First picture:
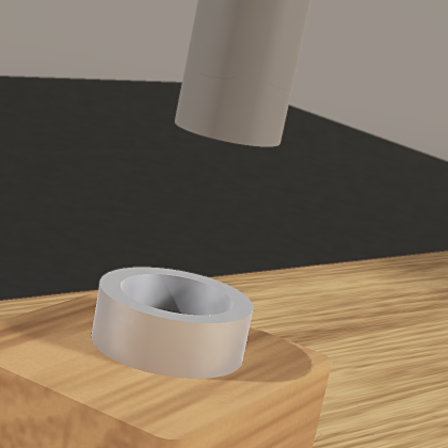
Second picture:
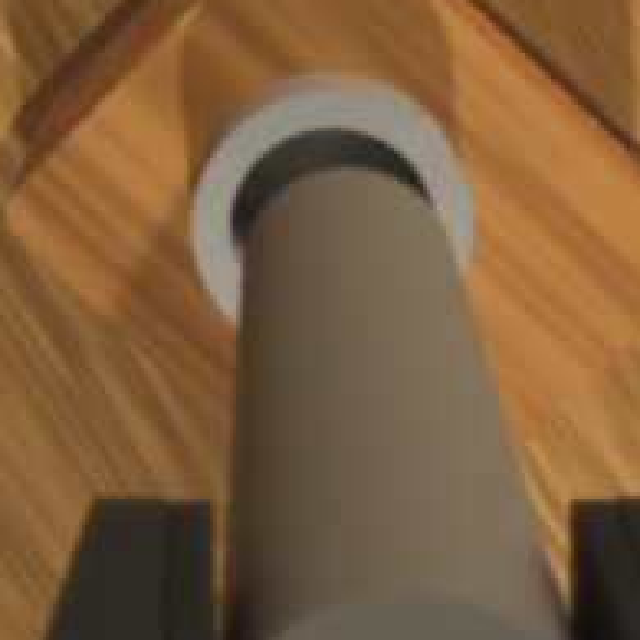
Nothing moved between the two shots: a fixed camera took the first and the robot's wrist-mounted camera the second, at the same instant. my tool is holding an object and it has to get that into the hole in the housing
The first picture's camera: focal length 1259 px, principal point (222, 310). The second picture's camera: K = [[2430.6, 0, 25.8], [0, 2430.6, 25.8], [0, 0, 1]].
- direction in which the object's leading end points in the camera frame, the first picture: [-0.20, 0.93, 0.30]
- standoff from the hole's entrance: 30.7 mm
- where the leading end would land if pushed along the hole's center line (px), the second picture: (332, 192)
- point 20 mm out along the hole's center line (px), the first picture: (196, 188)

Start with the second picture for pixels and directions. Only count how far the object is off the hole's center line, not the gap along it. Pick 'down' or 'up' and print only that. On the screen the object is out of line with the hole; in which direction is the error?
up

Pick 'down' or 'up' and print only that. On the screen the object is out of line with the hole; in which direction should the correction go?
down
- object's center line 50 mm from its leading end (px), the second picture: (369, 447)
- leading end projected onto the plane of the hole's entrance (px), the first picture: (196, 295)
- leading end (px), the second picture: (347, 272)
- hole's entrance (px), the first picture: (176, 293)
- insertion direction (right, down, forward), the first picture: [-0.18, 0.93, 0.32]
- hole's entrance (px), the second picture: (332, 228)

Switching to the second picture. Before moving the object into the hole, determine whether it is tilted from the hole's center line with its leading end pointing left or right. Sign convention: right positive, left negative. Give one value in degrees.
1.2

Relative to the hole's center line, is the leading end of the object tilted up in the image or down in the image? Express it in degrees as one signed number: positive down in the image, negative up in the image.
1.3

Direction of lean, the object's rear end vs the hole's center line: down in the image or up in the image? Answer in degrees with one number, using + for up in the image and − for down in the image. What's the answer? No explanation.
1.3
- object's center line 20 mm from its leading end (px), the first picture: (250, 17)
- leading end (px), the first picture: (227, 132)
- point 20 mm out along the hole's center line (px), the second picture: (341, 280)
